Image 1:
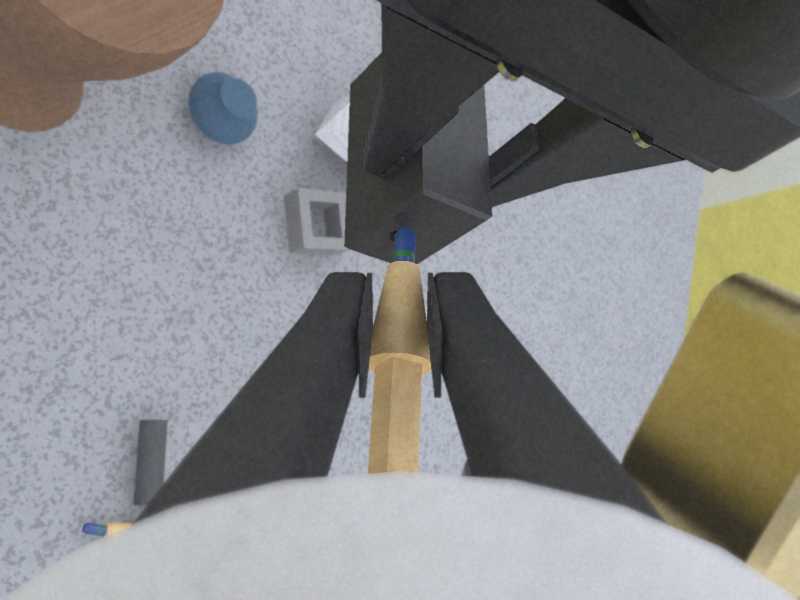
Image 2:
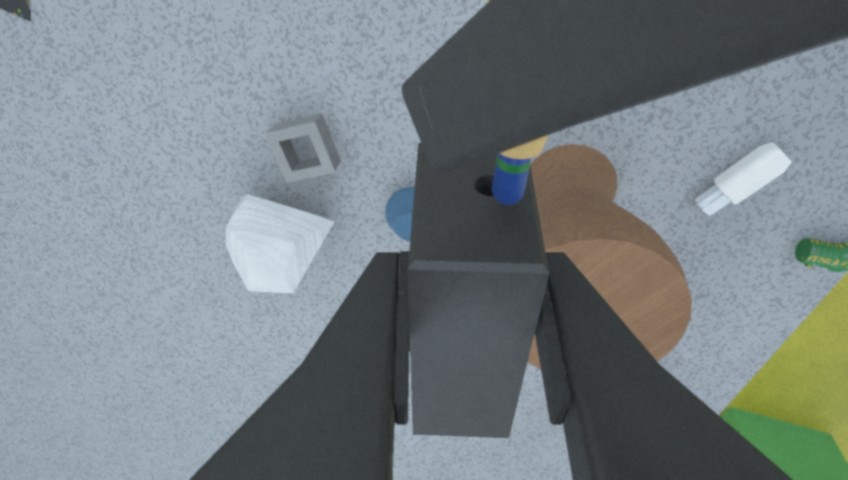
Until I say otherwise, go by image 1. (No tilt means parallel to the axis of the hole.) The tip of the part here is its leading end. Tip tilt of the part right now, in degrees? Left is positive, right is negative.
-3°
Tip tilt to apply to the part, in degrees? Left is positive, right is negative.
+3°
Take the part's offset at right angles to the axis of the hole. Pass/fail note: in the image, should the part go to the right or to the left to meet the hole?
To the left
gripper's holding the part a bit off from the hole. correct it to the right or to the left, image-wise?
to the left
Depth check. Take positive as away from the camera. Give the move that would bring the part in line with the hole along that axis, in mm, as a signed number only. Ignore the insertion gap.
+5.1
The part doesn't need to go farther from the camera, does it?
Yes, it does.
